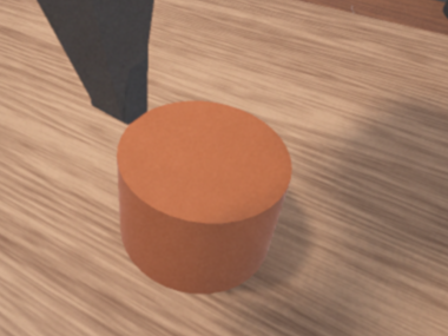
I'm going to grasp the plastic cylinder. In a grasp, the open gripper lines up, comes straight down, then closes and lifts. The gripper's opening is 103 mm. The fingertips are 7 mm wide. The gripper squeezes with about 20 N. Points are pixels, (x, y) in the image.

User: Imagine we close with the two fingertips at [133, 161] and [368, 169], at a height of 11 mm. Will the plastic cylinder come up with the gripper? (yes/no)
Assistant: no
